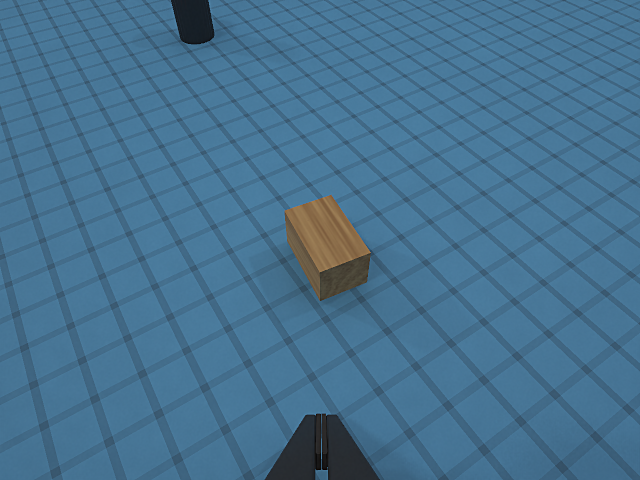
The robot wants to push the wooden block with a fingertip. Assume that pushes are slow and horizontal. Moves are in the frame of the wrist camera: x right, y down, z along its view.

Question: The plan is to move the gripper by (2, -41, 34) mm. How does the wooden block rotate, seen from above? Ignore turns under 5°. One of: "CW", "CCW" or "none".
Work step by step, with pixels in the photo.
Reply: The push goes from (321, 420) to (325, 278).
In the photo, it goes mostly up.
The center of mass is at (325, 246).
The push's line passes through the center of mass.
Pushing up, through the center of mass, slides it with almost no turn.
Answer: none
